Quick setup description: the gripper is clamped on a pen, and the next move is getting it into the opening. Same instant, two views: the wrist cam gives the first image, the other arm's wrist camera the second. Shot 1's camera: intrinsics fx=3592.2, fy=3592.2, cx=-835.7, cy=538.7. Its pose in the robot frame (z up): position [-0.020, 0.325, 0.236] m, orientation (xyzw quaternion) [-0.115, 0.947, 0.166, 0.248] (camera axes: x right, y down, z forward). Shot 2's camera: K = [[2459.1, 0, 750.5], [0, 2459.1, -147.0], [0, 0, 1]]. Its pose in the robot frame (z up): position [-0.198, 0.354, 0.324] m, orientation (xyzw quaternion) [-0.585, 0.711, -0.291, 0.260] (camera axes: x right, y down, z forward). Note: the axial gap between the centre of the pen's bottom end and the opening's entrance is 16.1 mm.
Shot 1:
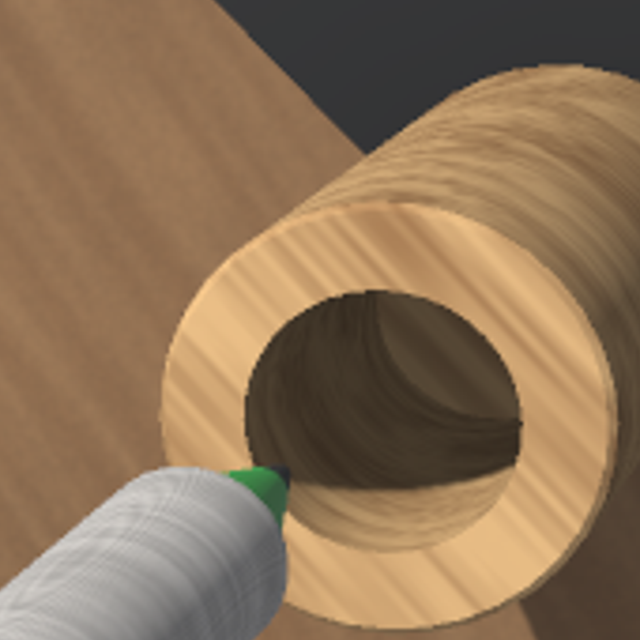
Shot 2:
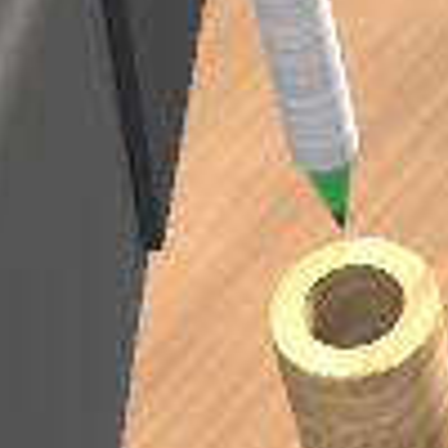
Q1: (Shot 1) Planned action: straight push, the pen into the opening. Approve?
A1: Yes. It's lined up and straight, so slide it straight in.
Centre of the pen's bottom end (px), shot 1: (281, 473)
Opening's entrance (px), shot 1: (380, 422)
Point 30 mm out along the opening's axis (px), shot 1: (228, 574)
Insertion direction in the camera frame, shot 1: [0.51, -0.26, 0.82]
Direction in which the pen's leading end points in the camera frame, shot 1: [0.51, -0.26, 0.82]
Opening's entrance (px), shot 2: (353, 305)
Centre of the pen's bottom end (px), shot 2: (342, 224)
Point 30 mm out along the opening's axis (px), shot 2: (319, 167)
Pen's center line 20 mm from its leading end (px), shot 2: (319, 128)
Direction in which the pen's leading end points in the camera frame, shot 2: [0.03, 0.72, 0.69]
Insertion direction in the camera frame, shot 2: [0.03, 0.72, 0.70]
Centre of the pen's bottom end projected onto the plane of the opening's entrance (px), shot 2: (359, 296)
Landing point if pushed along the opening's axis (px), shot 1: (359, 399)
